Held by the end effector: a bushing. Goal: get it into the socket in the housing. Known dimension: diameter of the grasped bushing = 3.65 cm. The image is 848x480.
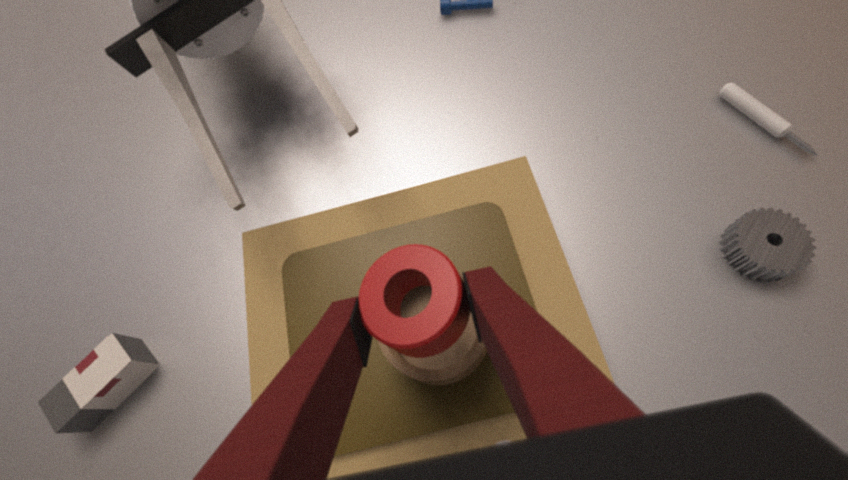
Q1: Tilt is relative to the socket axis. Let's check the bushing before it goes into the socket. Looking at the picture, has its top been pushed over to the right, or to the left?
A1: Left

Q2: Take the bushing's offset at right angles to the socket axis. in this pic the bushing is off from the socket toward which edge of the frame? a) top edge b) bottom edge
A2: b

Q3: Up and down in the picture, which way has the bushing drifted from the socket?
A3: Down

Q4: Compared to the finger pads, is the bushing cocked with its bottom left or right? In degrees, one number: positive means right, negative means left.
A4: 7

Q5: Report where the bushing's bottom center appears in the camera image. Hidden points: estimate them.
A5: (422, 307)

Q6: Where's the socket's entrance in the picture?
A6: (431, 320)

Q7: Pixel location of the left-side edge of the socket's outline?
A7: (386, 322)

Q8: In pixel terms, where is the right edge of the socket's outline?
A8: (478, 319)

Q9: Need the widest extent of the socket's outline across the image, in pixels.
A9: 93 px

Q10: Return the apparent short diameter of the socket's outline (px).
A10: 91 px

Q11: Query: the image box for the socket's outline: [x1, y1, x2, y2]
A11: [386, 276, 478, 368]

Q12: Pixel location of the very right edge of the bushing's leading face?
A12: (470, 303)

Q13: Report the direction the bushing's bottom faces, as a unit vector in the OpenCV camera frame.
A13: [0.28, 0.42, 0.86]

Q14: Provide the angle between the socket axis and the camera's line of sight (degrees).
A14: 13°

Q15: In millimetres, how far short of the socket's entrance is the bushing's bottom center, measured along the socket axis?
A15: Hard to tell when looking along the axis: about 27 to 48 mm. A side view would settle it.
